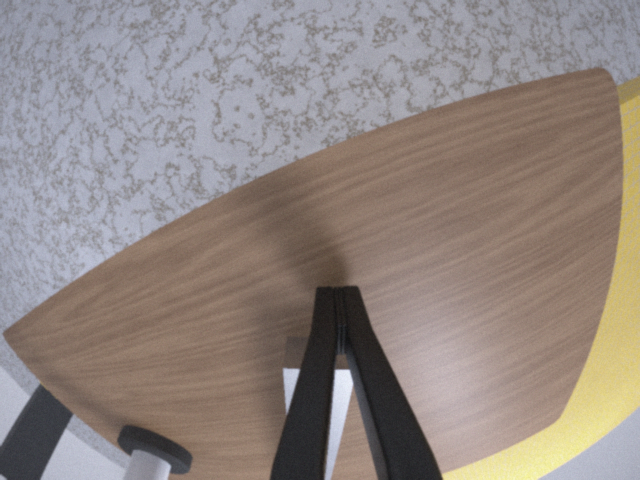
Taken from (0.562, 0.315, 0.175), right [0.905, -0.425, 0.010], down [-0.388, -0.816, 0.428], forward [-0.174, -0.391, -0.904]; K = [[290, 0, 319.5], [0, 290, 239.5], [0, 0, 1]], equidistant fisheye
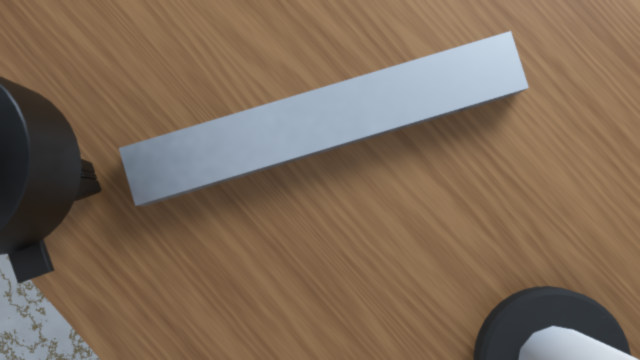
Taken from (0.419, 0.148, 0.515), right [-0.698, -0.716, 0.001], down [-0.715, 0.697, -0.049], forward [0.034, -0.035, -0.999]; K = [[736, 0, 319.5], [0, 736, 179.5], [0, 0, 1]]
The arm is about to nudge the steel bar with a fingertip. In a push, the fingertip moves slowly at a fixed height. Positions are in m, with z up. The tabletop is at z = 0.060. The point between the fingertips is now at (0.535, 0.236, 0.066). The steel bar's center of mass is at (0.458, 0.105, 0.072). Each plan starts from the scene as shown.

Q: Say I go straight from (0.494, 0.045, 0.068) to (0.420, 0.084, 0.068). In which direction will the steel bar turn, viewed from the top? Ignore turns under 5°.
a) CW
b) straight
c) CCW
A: a

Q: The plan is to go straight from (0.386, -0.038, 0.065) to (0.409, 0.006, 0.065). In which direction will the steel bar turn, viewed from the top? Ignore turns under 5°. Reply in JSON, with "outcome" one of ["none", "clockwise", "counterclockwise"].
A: {"outcome": "none"}

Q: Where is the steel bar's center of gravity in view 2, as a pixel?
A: (324, 120)
